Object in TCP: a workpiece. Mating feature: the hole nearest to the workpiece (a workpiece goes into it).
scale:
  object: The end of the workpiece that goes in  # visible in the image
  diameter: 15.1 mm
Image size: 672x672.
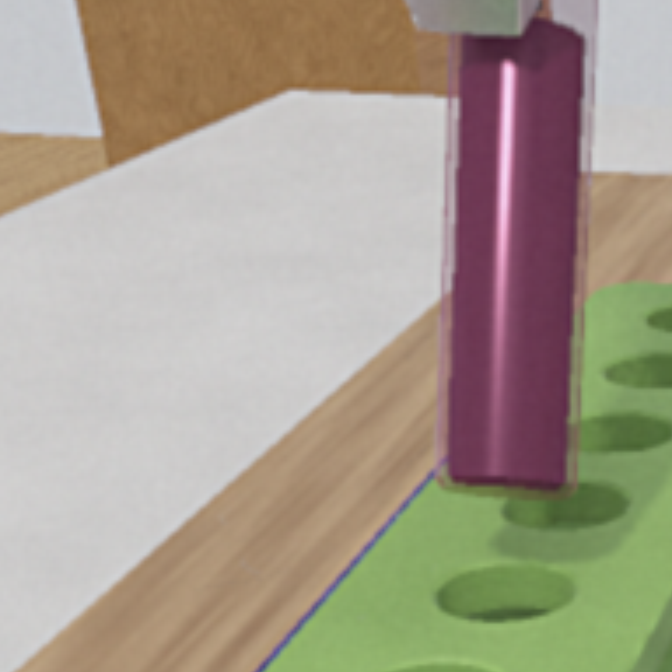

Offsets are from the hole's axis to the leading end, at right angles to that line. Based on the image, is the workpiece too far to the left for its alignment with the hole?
No
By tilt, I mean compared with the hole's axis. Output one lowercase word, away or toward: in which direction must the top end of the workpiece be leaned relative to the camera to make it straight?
toward
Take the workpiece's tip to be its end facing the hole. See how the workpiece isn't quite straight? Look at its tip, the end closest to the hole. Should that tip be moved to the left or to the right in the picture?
Right
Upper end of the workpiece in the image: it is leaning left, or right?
right
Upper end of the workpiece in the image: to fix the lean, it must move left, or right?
left
